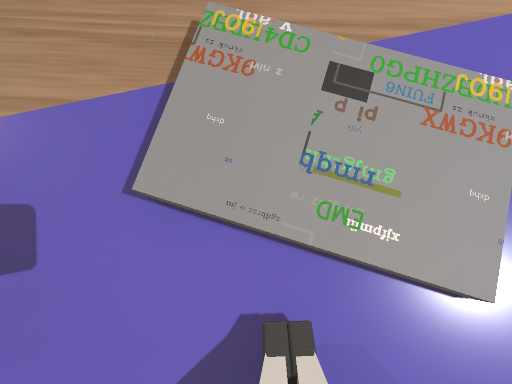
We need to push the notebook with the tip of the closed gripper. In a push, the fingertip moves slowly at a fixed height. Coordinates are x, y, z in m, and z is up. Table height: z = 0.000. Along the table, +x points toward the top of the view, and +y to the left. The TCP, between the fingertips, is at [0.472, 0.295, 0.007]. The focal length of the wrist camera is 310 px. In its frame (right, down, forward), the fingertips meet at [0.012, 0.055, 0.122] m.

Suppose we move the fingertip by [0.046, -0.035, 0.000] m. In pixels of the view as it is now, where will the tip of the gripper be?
[365, 215]

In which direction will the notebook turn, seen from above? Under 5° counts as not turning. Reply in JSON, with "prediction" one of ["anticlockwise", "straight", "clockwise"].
{"prediction": "anticlockwise"}

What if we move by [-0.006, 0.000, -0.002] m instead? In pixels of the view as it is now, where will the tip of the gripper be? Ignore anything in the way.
[286, 346]
